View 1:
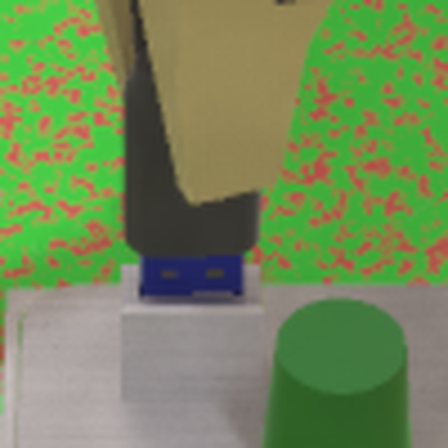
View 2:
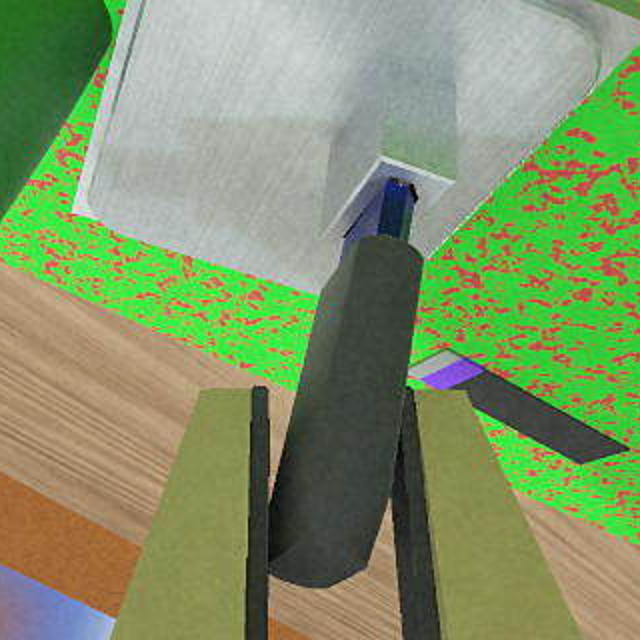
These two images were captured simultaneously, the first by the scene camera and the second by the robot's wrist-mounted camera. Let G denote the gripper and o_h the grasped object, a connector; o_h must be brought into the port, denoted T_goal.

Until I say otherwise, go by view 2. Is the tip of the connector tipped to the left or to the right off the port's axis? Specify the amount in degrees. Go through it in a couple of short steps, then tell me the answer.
Tip at [381, 216]
30 mm back along its center line: [336, 448]
If it were straight, that would be at [364, 457]
The difference has a component of 29.0 px to the left
At about 10.07 px/mm, that's 29.0 / 10.07 = 2.9 mm
Its back end leans asin(2.9 / 30) = 6° that way, so its tip points to the right
=> Right, 6°
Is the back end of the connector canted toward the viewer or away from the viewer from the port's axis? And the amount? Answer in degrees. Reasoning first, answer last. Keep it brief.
Tip at [381, 216]
30 mm back along its center line: [336, 448]
If it were straight, that would be at [364, 457]
The difference has a component of 4.0 px toward the viewer
At about 3.71 px/mm, that's 4.0 / 3.71 = 1.1 mm
Its back end leans asin(1.1 / 30) = 2° that way, so its tip points away from the viewer
=> Toward, 2°
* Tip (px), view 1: [191, 283]
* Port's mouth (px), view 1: [191, 285]
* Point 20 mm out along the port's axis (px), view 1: [192, 169]
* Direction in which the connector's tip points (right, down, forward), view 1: [-0.01, 0.69, 0.72]
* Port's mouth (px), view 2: [383, 214]
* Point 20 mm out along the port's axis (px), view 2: [372, 362]
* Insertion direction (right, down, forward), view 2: [0.14, -0.76, 0.64]
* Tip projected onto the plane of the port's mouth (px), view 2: [381, 214]
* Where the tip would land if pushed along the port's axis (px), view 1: [191, 285]
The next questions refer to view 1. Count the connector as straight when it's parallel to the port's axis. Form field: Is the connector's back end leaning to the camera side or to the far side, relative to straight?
The back end leans 6° to the camera side.
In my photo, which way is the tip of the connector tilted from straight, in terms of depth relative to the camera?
Away from the camera
